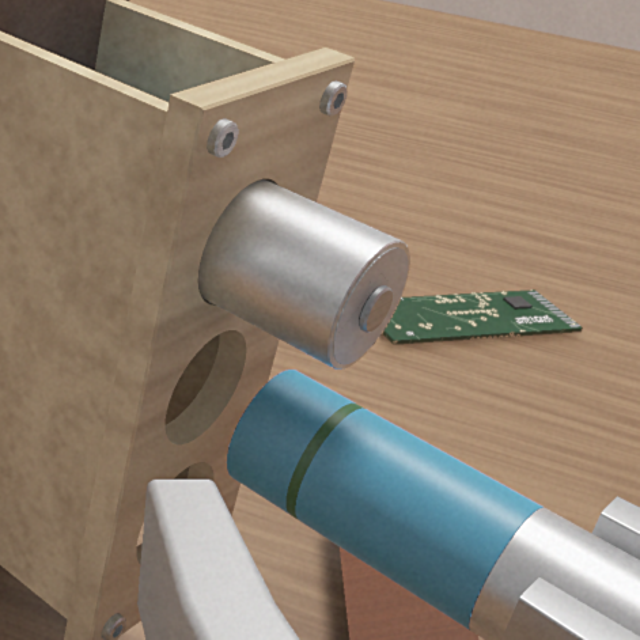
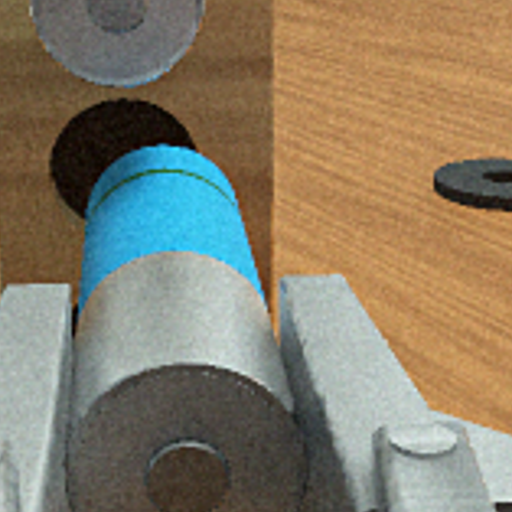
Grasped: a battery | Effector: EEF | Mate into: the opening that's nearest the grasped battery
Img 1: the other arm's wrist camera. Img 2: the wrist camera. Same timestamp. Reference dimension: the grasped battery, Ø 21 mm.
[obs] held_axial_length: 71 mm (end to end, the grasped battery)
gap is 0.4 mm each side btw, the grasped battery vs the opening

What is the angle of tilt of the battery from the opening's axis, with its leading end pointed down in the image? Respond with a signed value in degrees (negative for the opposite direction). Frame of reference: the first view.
0
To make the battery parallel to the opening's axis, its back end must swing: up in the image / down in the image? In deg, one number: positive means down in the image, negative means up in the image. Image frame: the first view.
0
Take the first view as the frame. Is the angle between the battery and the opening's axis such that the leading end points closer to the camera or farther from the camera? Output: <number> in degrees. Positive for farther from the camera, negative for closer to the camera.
0
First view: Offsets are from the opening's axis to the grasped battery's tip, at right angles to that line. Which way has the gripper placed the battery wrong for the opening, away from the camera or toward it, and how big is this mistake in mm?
Away from the camera, 6.6 mm.
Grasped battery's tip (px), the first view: (263, 423)
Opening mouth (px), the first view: (206, 388)
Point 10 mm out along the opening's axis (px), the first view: (256, 417)
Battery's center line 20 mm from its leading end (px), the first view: (369, 487)
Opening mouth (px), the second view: (124, 172)
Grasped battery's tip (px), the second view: (162, 218)
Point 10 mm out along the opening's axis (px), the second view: (124, 192)
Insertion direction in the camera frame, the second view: [-0.04, -0.30, 0.95]
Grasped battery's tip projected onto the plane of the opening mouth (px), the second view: (160, 198)
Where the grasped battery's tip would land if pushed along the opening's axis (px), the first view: (219, 397)
